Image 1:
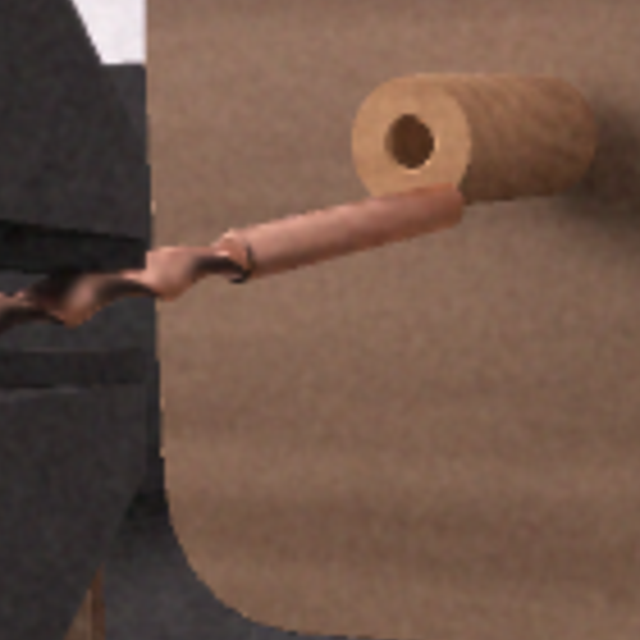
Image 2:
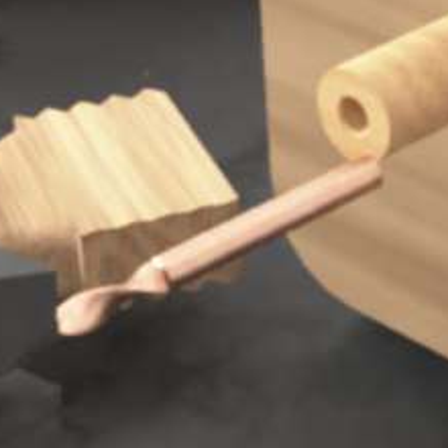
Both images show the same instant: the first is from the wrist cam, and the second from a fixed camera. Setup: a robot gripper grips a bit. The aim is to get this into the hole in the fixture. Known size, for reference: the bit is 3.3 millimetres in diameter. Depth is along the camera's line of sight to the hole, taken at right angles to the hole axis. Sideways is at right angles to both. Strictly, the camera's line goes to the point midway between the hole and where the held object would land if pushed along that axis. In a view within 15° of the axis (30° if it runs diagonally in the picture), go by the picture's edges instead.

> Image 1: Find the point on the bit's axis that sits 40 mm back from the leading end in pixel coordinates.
[39, 306]
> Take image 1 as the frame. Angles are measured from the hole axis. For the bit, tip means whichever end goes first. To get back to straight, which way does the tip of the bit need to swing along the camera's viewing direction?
Away from the camera
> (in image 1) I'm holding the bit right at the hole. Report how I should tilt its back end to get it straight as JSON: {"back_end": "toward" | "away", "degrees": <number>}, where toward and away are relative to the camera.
{"back_end": "toward", "degrees": 8}
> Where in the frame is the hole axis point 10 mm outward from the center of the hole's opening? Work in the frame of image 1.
[337, 148]
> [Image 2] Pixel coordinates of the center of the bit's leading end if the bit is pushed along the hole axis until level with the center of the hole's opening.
[377, 168]
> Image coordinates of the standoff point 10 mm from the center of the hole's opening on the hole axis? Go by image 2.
[271, 155]
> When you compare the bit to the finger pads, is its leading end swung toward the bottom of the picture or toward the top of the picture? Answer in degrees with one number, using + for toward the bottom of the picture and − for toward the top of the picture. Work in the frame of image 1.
-10
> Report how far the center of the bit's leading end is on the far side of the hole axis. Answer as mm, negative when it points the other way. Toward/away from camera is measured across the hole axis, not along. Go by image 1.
-2.8
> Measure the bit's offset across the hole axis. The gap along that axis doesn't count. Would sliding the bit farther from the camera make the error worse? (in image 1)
No
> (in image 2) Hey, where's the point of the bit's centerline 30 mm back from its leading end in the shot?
[89, 310]
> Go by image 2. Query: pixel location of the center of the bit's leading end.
[374, 169]
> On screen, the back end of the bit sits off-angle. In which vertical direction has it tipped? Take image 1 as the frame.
Down
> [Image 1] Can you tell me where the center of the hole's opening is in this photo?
[409, 143]
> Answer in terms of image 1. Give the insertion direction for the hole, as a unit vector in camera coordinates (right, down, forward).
[0.51, -0.09, 0.85]
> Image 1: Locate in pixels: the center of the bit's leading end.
[448, 204]
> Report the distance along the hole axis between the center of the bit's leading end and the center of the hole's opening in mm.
0.3 mm
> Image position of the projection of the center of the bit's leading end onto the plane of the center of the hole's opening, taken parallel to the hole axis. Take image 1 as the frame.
[450, 204]
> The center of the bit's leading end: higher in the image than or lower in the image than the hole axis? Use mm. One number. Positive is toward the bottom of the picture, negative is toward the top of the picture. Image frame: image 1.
4.4
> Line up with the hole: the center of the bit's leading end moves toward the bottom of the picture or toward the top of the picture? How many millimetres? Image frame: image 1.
up, 4.4 mm
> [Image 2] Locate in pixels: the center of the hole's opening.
[352, 116]
